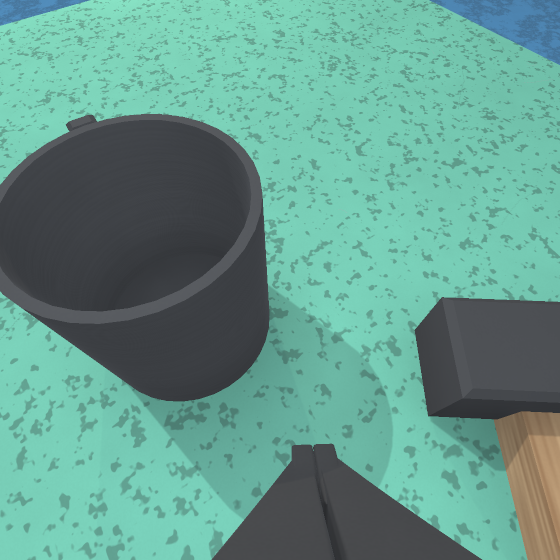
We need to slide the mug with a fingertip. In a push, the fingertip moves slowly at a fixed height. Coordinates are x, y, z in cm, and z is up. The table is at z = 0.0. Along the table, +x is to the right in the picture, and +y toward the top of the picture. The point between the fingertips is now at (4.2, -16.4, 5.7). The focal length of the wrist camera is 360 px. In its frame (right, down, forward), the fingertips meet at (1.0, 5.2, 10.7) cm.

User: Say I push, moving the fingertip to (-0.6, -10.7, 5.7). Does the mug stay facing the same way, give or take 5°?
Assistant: Yes
